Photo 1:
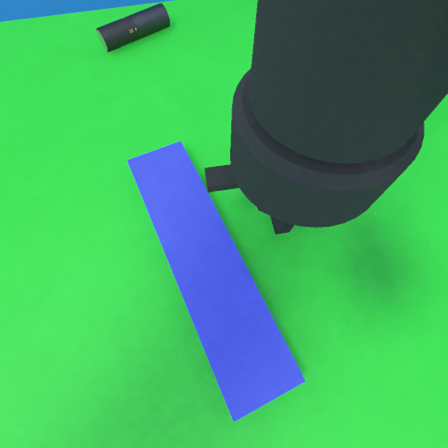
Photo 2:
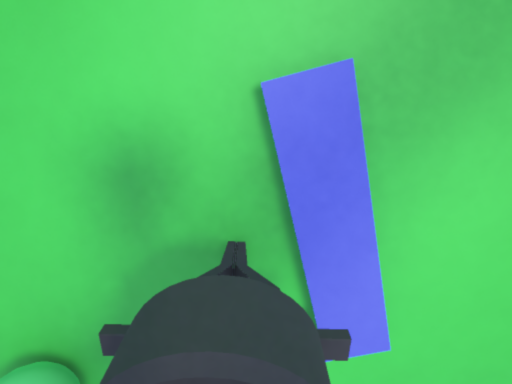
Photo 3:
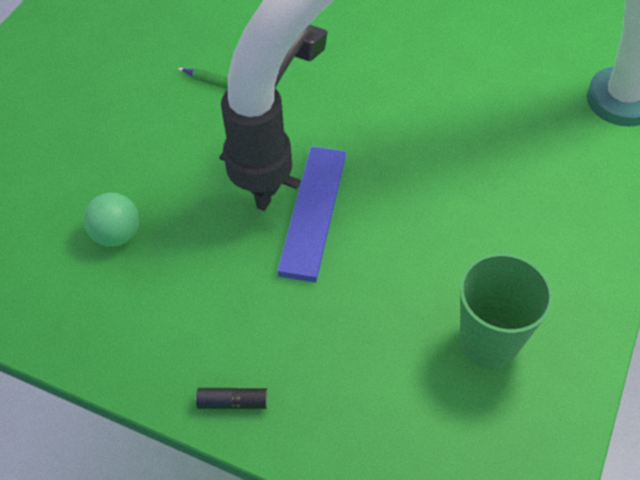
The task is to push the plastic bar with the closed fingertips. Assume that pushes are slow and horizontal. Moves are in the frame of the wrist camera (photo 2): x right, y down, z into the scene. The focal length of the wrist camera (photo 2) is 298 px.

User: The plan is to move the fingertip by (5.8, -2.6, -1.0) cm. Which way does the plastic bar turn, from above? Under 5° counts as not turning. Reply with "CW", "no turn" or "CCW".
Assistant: CW

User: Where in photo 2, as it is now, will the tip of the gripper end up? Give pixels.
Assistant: (336, 212)

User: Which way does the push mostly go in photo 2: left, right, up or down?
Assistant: right

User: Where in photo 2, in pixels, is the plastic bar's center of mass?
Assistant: (334, 233)

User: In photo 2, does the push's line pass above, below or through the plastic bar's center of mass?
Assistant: Above it
